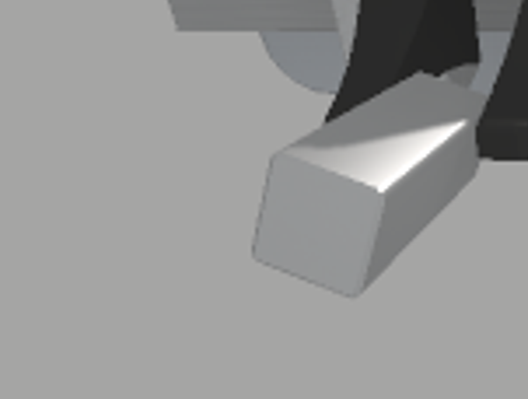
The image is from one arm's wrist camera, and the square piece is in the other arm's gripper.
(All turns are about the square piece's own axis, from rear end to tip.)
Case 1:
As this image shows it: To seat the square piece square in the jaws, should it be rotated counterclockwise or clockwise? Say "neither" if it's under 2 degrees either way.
counterclockwise
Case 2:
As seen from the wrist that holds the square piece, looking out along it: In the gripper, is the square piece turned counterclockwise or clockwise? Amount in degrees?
counterclockwise, 18.6 degrees
